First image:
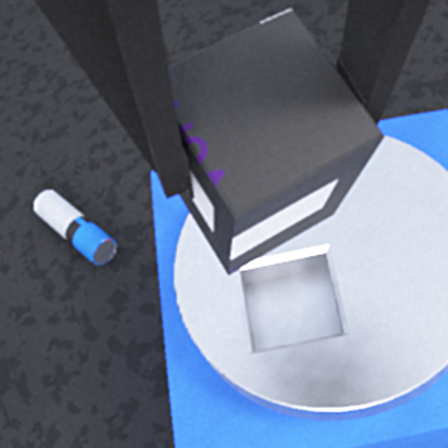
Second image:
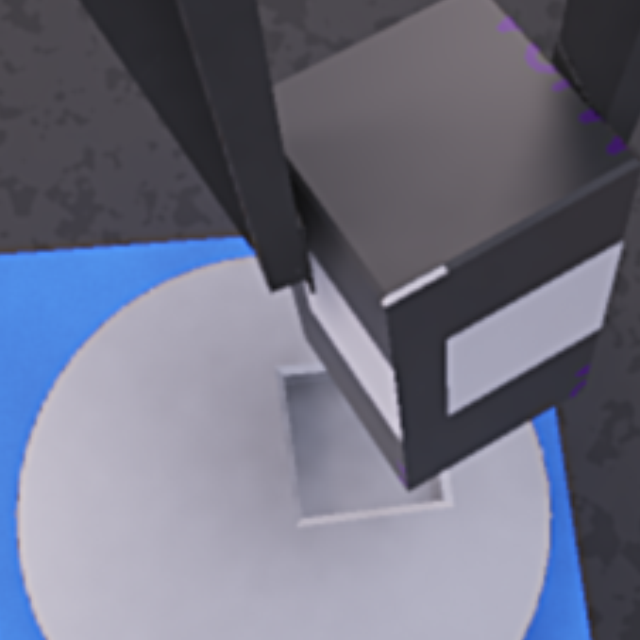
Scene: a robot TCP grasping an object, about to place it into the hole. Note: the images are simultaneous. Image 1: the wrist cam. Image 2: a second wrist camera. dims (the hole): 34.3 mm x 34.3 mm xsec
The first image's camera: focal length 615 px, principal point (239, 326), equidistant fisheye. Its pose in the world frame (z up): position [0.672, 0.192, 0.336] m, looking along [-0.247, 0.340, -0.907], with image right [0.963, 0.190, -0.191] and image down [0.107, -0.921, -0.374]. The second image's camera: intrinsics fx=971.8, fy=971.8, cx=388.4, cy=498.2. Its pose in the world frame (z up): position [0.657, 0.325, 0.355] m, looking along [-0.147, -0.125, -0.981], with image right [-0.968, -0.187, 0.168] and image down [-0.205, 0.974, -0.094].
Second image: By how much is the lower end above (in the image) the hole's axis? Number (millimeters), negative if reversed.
+1
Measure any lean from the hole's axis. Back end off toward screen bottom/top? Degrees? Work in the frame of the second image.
Toward screen top, 16°
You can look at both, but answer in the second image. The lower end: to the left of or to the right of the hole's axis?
right
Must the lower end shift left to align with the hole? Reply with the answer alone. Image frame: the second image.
yes
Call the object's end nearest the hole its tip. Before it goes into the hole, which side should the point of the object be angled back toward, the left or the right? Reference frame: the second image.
It should be angled back toward the left.
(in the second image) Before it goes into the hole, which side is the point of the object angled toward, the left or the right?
It's angled toward the right.
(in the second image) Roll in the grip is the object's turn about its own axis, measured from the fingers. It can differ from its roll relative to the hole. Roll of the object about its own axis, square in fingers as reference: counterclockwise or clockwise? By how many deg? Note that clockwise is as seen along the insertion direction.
10 degrees counterclockwise
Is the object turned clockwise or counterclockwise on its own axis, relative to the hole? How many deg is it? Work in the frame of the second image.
22 degrees counterclockwise
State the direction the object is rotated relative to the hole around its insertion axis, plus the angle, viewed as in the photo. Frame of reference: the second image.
counterclockwise, 22°
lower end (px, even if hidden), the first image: (249, 194)
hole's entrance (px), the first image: (289, 298)
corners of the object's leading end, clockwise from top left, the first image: (169, 175), (268, 121), (329, 214), (229, 272)
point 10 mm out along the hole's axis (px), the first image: (286, 286)
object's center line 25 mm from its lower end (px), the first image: (255, 160)
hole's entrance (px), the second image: (365, 437)
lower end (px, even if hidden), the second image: (441, 365)
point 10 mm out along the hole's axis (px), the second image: (371, 430)
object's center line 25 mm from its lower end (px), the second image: (439, 278)
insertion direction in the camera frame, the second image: [-0.17, 0.09, 0.98]
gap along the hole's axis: 71 mm
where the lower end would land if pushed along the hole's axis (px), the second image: (375, 433)
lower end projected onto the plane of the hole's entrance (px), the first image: (283, 301)
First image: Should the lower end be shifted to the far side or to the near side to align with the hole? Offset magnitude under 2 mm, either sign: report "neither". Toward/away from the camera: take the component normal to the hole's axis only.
neither
